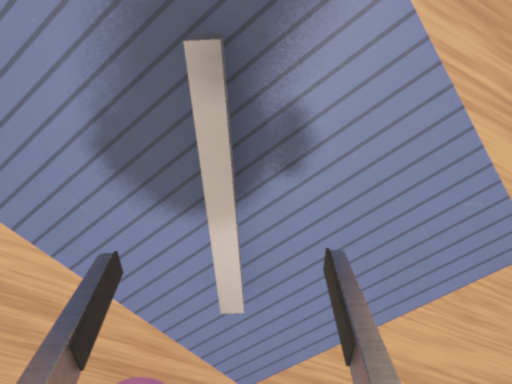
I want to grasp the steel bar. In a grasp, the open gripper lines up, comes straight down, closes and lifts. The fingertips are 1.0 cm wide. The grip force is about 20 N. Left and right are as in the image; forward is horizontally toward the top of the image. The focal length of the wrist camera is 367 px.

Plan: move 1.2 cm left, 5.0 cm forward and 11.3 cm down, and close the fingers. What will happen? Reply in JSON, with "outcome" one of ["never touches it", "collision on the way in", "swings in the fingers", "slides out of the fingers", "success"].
{"outcome": "swings in the fingers"}
